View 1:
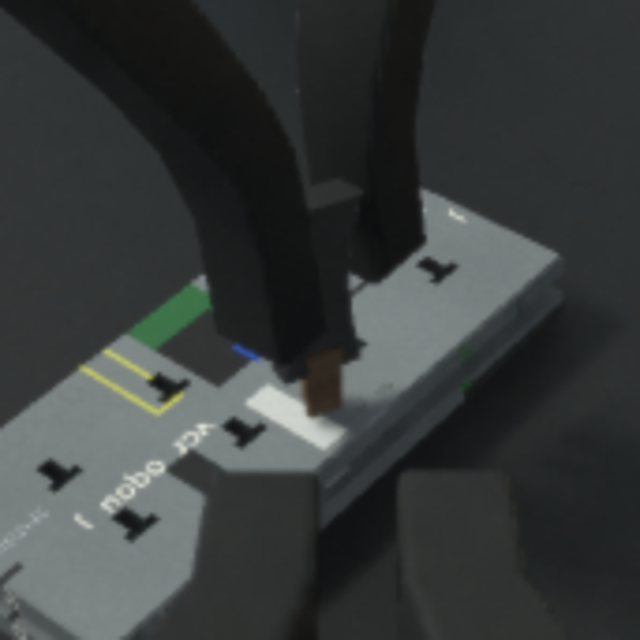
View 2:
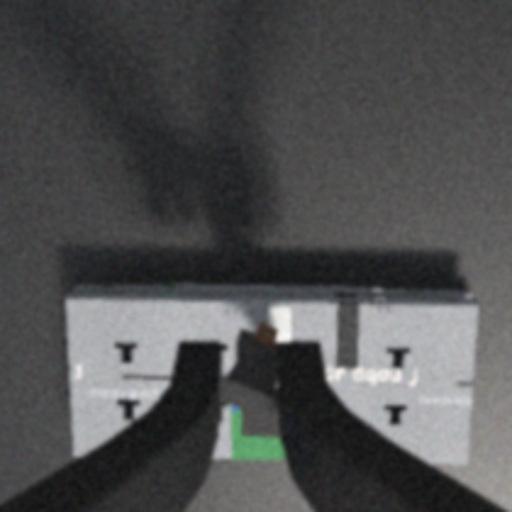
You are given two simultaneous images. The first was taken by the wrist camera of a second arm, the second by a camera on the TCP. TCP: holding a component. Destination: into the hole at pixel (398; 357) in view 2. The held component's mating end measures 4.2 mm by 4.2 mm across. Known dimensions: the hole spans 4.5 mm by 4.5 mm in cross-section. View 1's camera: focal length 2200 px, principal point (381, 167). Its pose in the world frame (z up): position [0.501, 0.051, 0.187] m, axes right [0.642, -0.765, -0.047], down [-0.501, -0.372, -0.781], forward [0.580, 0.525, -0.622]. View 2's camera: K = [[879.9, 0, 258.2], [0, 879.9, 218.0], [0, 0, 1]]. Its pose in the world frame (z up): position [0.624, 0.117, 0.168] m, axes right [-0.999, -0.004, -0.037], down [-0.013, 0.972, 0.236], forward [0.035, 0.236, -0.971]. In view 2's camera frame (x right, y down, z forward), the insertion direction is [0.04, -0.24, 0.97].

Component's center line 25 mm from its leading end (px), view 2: (249, 388)
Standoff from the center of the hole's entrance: 0.8 mm
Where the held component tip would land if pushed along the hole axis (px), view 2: (266, 332)
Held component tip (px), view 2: (266, 334)
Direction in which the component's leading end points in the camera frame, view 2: [0.12, -0.23, 0.97]

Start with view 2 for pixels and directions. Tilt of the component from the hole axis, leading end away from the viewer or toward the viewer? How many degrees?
Away, 1°
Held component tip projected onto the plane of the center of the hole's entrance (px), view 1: (317, 408)
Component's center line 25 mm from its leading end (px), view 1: (315, 229)
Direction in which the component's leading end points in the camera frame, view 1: [-0.01, 0.82, 0.58]

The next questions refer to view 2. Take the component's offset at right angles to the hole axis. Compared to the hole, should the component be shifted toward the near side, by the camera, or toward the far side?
Toward the far side, 8.0 mm.
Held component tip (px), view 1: (317, 403)

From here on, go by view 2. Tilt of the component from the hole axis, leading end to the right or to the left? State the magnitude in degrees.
Right, 5°
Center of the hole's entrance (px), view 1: (131, 521)

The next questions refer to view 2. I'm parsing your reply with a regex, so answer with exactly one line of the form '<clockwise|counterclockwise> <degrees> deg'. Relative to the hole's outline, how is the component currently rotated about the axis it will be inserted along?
clockwise 20 deg

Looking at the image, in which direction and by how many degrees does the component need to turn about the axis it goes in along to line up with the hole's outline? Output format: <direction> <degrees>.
counterclockwise 20
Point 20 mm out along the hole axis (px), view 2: (412, 403)
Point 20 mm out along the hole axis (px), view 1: (108, 389)
